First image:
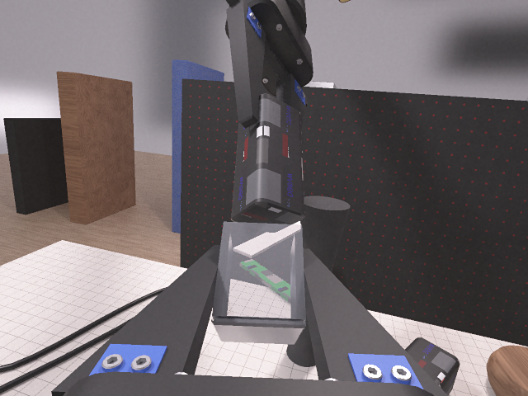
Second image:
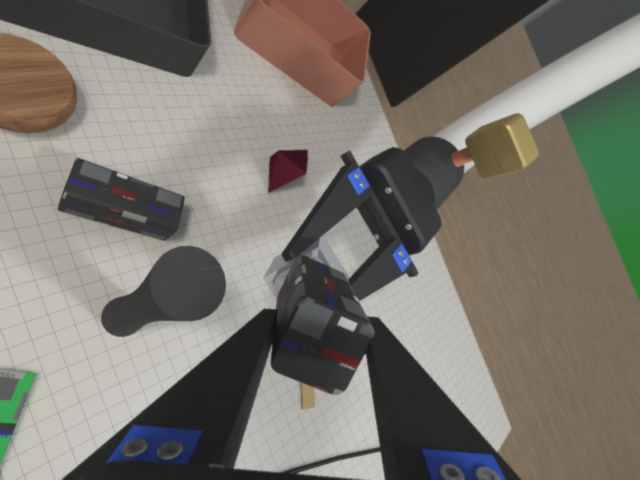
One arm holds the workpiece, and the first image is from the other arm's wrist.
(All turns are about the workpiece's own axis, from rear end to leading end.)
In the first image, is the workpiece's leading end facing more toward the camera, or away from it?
toward

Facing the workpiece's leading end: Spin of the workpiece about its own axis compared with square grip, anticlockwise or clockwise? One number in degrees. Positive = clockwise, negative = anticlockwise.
-22

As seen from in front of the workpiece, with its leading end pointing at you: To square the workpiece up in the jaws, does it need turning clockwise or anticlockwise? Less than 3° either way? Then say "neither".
clockwise
